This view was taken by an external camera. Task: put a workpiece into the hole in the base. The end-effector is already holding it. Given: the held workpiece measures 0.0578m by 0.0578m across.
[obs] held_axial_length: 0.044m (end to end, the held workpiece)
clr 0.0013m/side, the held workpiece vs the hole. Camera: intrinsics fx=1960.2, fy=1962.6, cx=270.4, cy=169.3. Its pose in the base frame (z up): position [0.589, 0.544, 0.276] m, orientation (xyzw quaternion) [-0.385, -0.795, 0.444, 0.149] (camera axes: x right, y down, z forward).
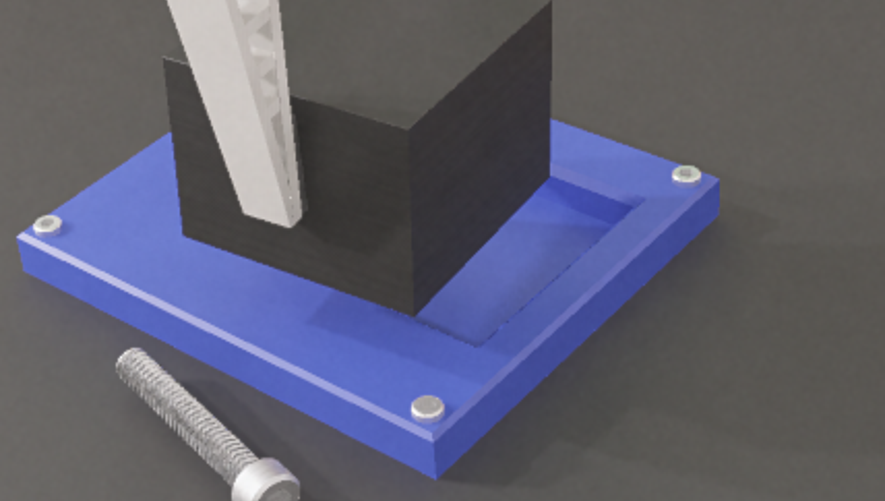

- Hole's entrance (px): [448, 222]
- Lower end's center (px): [368, 207]
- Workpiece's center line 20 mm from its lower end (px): [364, 128]
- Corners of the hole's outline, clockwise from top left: [262, 245], [425, 121], [634, 199], [476, 340]
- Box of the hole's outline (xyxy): [262, 121, 634, 340]
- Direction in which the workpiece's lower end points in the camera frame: [0.07, 0.84, 0.54]
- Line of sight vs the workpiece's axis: 55.8°
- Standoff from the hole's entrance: 18 mm
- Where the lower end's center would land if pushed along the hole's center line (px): [374, 272]
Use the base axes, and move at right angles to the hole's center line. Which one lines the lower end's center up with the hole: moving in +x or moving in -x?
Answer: -x
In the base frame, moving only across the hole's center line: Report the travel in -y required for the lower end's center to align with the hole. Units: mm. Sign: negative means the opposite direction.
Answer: -2
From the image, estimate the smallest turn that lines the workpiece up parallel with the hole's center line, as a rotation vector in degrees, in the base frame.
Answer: [1, 2, 0]
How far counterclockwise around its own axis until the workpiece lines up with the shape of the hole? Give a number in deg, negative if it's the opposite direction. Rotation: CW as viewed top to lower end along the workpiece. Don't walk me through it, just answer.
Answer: -7.1
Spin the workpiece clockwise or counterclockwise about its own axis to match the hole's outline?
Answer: Clockwise
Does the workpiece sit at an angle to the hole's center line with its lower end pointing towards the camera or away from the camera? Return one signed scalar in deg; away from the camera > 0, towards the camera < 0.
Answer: -1.3
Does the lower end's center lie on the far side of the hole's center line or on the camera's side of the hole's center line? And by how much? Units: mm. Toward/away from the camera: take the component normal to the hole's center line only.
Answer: 16 mm to the camera's side
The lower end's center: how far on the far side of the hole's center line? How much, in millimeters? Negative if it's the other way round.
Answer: -16
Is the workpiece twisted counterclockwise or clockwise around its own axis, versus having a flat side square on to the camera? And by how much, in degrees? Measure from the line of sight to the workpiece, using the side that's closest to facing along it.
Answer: 33.7° clockwise
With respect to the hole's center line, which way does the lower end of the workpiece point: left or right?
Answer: Left
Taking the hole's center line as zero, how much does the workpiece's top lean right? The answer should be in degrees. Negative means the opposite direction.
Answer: 2.2
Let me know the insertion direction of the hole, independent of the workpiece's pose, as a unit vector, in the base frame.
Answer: [0.00, 0.00, -1.00]
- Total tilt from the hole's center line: 2.6°
